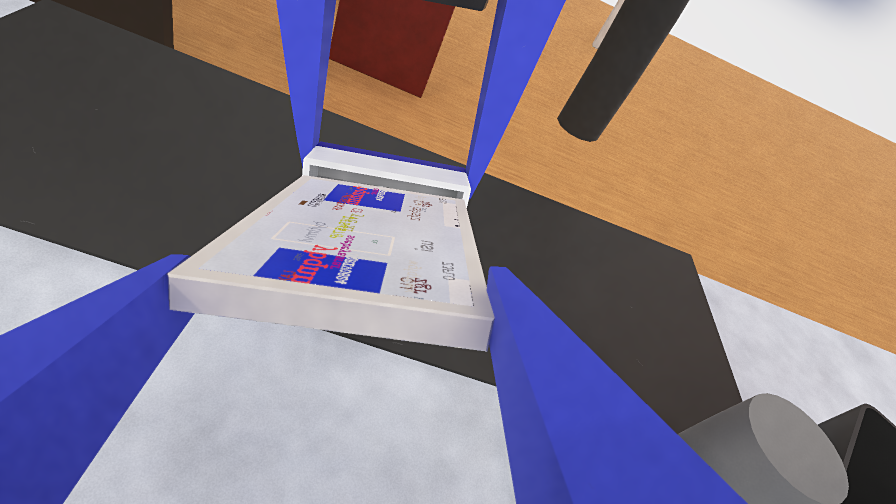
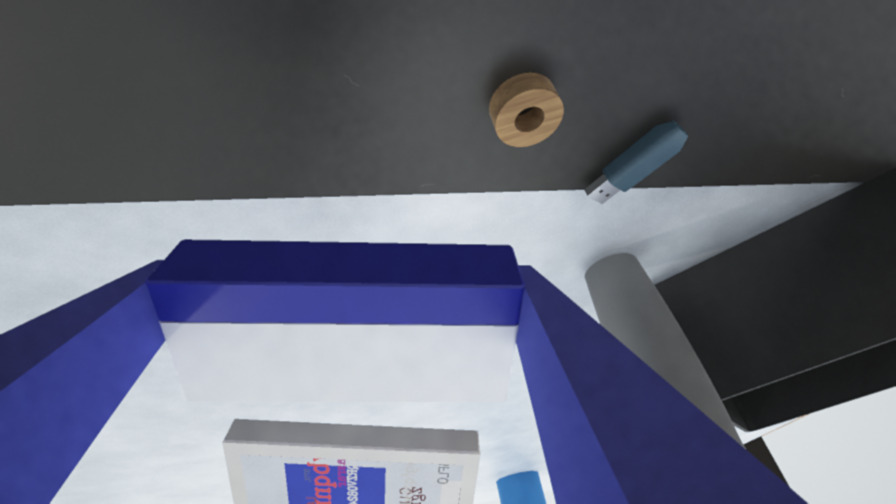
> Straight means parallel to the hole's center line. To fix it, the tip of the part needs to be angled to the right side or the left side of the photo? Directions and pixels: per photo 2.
It needs to be angled to the left side.

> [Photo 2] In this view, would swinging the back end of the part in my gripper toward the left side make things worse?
Yes

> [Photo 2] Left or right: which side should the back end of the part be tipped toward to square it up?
Right

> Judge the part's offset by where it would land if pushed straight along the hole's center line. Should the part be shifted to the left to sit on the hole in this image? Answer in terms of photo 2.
No

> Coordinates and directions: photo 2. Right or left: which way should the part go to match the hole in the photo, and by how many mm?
Right, 0.9 mm

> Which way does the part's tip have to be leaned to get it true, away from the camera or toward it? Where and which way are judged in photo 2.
Toward

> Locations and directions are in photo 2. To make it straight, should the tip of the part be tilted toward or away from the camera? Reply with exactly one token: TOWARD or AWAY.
TOWARD

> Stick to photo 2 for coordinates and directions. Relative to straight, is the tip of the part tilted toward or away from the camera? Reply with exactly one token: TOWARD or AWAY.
AWAY

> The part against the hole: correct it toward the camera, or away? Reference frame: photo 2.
away

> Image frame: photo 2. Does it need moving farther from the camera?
Yes.
